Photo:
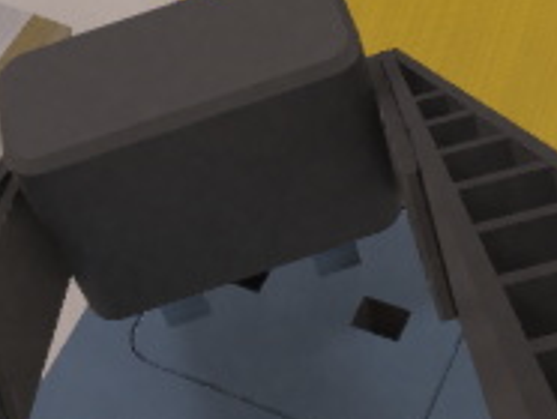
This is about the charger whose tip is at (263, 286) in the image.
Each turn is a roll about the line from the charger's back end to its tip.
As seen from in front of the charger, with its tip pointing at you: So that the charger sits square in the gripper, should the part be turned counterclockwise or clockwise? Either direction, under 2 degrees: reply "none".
Counterclockwise

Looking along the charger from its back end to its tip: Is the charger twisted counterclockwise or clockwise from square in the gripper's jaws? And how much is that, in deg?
Counterclockwise, 5 degrees

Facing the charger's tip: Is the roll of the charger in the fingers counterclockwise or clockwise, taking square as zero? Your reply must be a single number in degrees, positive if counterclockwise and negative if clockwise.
-5

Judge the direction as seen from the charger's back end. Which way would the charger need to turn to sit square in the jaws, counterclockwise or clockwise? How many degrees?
Clockwise, 5 degrees
